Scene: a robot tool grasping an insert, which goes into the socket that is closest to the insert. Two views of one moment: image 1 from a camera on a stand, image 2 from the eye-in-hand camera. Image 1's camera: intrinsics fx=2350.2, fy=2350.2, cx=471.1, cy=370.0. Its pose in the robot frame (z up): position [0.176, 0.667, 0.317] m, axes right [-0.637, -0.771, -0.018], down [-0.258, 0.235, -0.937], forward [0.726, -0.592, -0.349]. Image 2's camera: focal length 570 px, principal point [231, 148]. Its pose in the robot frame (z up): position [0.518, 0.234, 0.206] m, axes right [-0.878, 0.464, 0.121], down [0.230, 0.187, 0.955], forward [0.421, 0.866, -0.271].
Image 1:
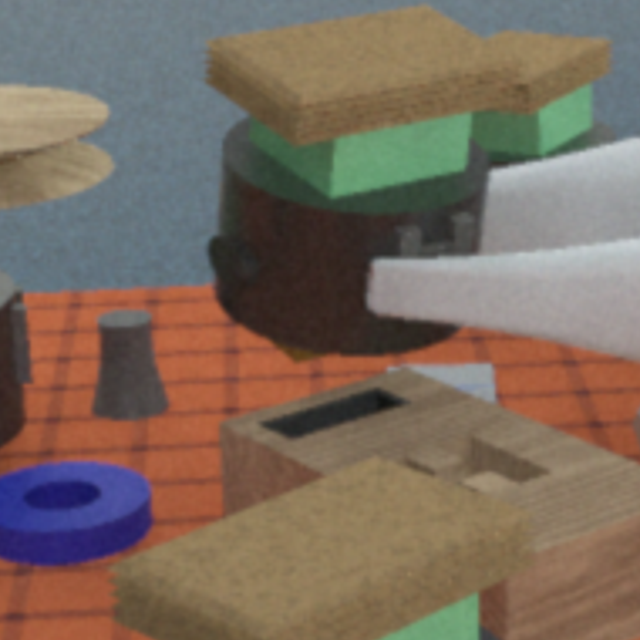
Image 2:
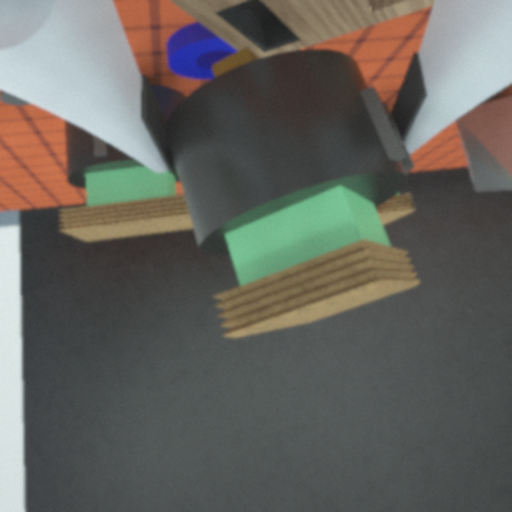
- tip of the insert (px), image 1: [339, 338]
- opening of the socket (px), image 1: [335, 412]
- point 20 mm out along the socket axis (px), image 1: [332, 328]
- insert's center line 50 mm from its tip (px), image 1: [359, 134]
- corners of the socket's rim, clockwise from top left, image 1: [262, 423], [376, 389], [407, 402], [292, 438]
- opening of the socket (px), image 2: [261, 27]
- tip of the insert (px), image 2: [251, 73]
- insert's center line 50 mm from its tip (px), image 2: [310, 234]
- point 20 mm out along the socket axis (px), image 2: [270, 88]
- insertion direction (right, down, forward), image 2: [-0.12, -0.95, 0.27]
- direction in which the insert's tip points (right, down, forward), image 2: [-0.29, -0.89, 0.35]
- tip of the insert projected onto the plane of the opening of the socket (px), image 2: [245, 25]
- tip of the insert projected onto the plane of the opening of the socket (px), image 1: [342, 404]

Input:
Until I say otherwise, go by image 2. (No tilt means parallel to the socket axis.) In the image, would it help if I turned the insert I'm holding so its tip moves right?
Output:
Yes

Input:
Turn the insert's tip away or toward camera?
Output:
toward

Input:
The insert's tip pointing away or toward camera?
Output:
away

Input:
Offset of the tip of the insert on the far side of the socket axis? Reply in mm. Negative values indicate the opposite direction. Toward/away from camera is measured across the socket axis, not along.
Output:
-2.8

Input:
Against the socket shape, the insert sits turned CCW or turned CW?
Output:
CW

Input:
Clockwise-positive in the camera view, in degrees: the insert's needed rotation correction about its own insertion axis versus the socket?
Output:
-2°

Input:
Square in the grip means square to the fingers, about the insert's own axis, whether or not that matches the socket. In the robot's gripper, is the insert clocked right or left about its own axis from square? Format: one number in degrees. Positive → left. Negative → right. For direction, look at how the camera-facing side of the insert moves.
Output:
22
